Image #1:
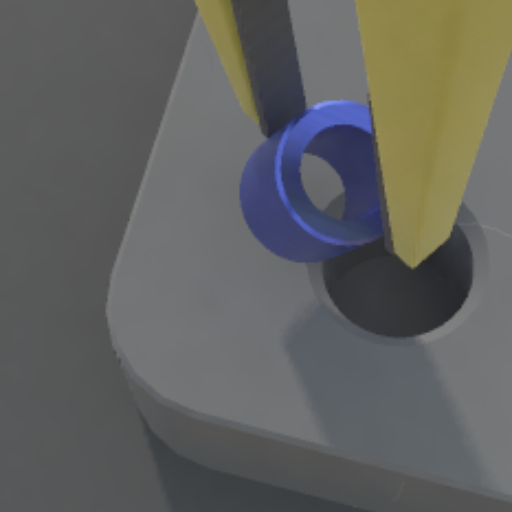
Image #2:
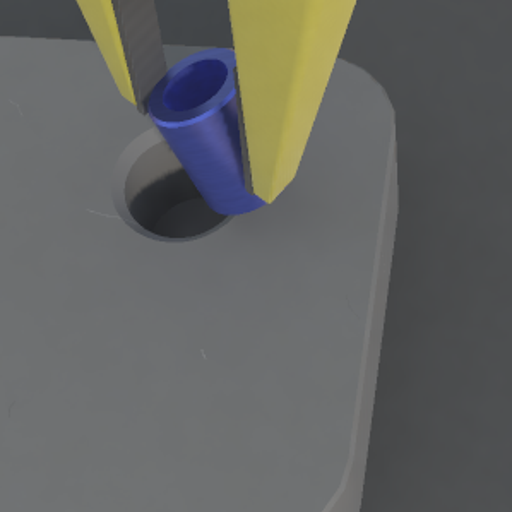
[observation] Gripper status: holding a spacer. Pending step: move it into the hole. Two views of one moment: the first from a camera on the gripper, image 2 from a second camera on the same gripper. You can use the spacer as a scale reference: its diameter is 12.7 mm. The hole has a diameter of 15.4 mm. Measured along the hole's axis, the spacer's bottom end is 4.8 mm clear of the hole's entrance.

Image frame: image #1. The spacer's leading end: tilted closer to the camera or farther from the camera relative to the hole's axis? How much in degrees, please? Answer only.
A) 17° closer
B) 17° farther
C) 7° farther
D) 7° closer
B
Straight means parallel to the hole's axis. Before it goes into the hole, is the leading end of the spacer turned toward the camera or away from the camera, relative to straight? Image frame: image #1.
away
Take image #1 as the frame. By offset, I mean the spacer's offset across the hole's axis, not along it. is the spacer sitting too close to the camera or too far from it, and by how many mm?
too far from the camera, 4.3 mm
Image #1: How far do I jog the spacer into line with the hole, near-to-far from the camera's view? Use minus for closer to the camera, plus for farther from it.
-4.3 mm
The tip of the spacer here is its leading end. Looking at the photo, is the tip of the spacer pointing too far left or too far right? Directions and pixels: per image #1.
It's pointing too far left.
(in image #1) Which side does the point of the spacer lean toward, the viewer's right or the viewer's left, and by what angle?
The viewer's left, 16°
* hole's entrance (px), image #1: [398, 260]
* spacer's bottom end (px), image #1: [304, 197]
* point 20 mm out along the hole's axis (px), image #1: [405, 167]
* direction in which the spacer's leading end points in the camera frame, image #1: [-0.35, -0.09, 0.93]
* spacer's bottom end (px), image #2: [250, 176]
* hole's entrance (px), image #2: [180, 180]
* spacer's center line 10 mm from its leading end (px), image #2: [214, 116]
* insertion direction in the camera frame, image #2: [0.09, 0.34, 0.94]
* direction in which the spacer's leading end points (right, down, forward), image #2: [0.39, 0.53, 0.75]
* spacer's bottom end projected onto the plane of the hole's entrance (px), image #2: [255, 197]
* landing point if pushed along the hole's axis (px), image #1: [305, 218]
